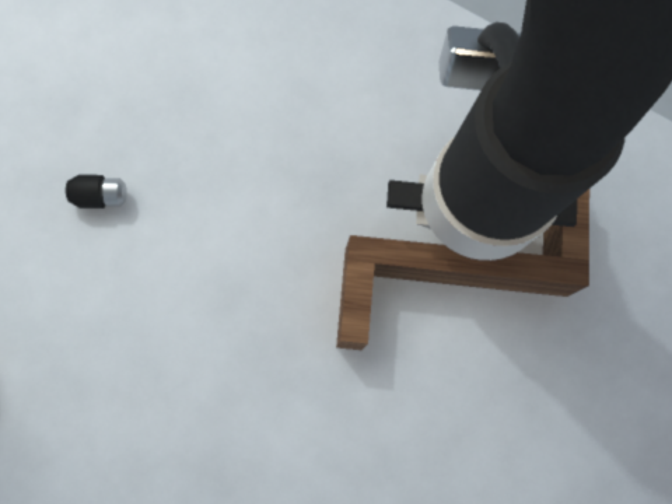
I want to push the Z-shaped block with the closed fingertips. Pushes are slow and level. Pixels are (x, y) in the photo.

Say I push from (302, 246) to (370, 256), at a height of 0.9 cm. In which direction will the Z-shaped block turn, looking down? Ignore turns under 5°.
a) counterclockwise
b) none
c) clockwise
b
